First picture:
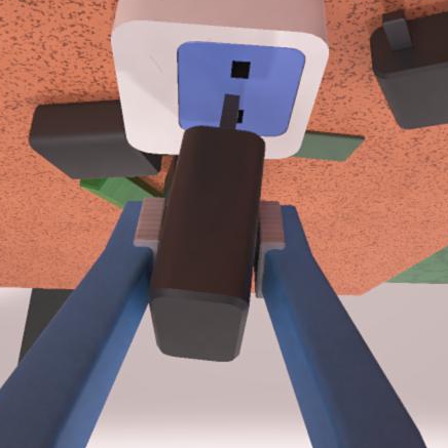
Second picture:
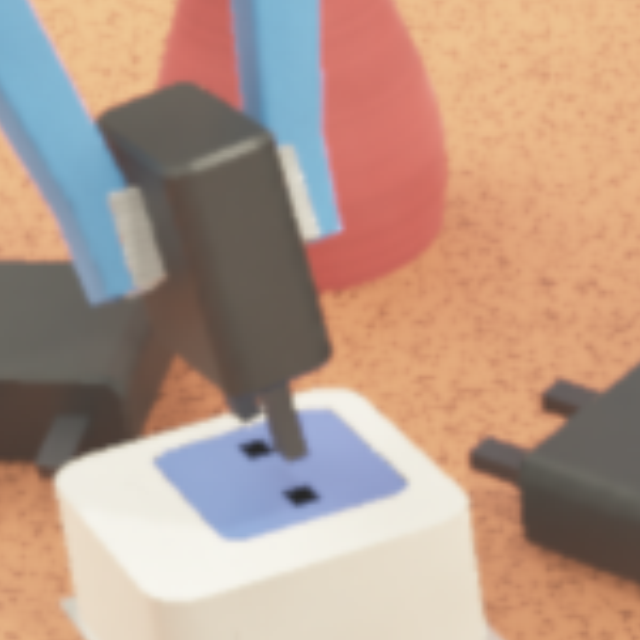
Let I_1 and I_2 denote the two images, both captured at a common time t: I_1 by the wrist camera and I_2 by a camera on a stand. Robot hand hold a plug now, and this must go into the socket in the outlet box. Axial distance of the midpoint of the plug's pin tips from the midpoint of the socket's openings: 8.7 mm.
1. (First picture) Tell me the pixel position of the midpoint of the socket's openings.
[237, 94]
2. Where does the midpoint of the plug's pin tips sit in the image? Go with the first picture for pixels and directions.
[230, 125]
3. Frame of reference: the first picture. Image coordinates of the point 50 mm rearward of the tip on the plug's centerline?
[203, 298]
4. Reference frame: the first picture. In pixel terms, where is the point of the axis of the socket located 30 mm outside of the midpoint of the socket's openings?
[235, 186]
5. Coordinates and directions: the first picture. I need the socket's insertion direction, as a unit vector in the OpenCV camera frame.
[-0.02, -0.81, 0.58]
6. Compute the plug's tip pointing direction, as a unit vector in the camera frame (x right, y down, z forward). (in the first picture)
[0.08, -0.77, 0.63]
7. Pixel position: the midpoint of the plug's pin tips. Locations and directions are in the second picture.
[269, 435]
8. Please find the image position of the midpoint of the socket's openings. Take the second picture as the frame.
[278, 472]
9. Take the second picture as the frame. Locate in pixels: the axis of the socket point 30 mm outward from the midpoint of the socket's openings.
[253, 311]
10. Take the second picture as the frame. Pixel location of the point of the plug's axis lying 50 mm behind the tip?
[191, 165]
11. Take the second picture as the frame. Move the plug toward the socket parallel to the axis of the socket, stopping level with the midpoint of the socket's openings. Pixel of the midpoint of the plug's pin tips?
[276, 482]
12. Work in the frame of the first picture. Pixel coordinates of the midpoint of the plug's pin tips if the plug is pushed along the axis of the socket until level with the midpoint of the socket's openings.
[231, 101]
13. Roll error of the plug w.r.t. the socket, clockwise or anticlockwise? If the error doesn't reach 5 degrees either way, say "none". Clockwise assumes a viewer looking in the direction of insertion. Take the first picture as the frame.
none
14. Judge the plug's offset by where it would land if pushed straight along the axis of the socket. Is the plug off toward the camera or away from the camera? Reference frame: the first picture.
away from the camera
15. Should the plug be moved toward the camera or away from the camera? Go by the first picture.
toward the camera
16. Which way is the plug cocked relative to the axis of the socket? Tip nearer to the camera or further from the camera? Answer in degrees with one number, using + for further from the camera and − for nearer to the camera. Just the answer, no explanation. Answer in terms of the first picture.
3
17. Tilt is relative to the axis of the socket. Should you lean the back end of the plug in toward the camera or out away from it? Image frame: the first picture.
away
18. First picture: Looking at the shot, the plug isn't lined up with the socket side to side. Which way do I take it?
Right
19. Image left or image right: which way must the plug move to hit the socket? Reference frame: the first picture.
Image right
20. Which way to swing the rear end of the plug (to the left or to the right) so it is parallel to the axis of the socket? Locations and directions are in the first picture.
Right
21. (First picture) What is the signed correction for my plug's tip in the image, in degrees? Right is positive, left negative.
-6°
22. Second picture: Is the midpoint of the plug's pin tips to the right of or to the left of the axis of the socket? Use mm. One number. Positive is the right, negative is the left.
-1
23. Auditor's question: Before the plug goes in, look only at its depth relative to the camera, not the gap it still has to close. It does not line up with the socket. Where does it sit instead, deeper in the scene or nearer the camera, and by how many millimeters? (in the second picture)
Nearer the camera, 4 mm
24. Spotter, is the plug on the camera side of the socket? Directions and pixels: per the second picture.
Yes
